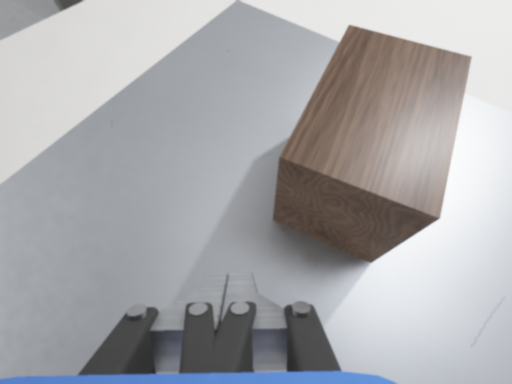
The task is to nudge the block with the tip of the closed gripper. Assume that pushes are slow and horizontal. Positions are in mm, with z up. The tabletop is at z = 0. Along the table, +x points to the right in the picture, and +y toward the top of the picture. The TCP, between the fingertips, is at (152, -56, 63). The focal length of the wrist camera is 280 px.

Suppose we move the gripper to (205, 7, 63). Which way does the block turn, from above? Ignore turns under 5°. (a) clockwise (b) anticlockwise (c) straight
c
